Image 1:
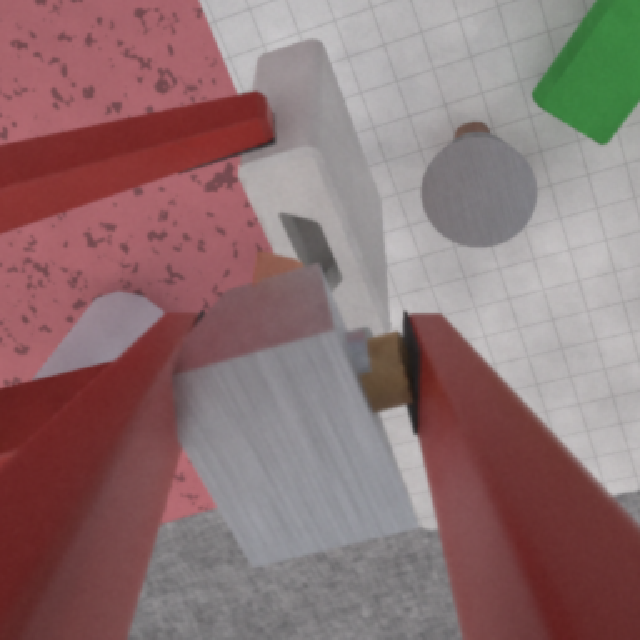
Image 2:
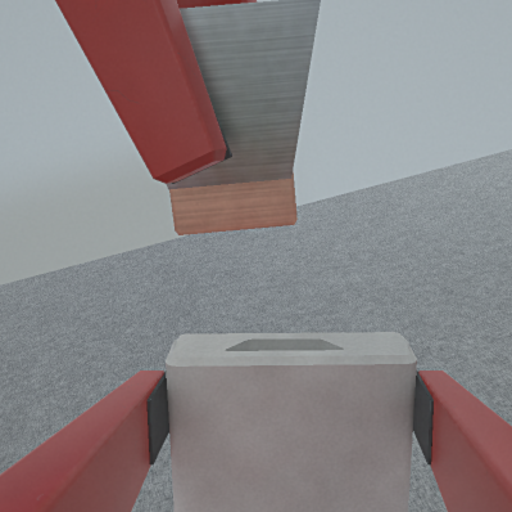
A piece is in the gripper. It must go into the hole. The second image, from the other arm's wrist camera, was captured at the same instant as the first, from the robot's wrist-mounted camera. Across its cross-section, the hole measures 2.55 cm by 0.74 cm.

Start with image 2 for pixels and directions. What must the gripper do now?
Swing the piece's back end 5° to the right and 2° nearer to the camera, pivoting on its tip. Shift the piece 9.7 mm to the right and 1.0 mm nearer to the camera. Then guide it straight in.
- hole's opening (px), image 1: x=315, y=255
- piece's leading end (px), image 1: x=298, y=299
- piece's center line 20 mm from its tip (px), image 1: x=295, y=367
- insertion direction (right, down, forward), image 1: [0.00, -0.59, 0.81]
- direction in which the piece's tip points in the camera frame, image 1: [-0.01, -0.51, 0.86]
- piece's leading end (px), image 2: x=237, y=227
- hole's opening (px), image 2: x=284, y=344
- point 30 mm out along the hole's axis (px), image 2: x=284, y=207
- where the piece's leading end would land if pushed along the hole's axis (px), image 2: x=240, y=343
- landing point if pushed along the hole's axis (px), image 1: x=303, y=219
